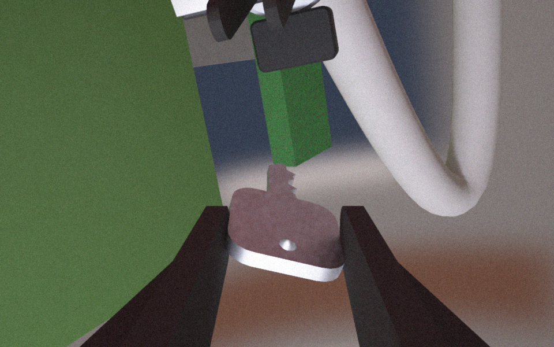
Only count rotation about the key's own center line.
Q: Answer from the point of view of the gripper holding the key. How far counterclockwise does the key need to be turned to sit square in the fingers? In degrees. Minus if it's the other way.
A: +17
